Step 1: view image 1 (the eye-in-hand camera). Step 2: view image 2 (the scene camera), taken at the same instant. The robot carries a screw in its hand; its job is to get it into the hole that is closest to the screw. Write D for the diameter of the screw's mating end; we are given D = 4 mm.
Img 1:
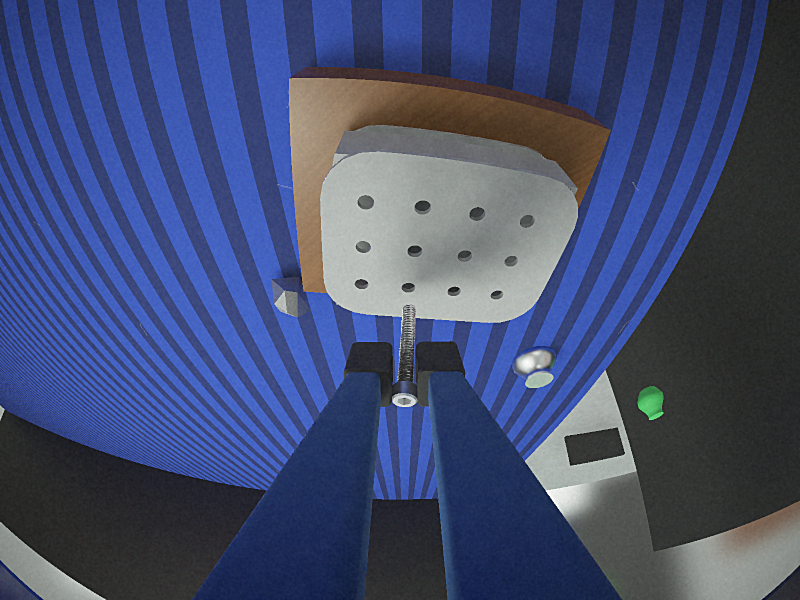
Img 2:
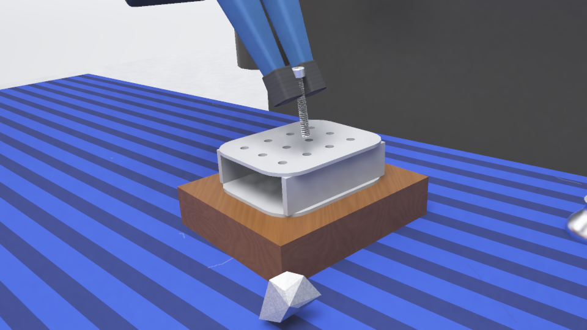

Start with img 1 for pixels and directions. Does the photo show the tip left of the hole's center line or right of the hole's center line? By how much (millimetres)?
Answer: Right, 0.1 mm
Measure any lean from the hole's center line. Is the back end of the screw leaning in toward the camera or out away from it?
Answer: toward
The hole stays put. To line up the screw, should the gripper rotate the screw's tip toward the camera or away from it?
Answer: Rotate the tip 4° toward the camera.
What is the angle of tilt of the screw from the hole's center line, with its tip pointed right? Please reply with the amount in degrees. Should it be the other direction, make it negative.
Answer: 3
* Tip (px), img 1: (409, 308)
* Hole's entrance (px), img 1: (408, 287)
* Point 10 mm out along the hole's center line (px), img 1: (409, 311)
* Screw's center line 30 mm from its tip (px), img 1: (404, 395)
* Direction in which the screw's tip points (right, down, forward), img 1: [0.06, -0.67, 0.74]
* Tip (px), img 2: (306, 136)
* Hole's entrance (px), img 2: (306, 154)
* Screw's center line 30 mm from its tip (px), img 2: (297, 71)
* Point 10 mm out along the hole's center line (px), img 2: (306, 133)
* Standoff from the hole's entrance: 8.9 mm
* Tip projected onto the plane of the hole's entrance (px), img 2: (306, 154)
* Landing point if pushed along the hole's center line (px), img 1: (408, 287)
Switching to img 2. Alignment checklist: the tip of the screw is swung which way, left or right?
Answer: right
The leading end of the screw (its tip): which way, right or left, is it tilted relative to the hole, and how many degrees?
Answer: Right, 5°
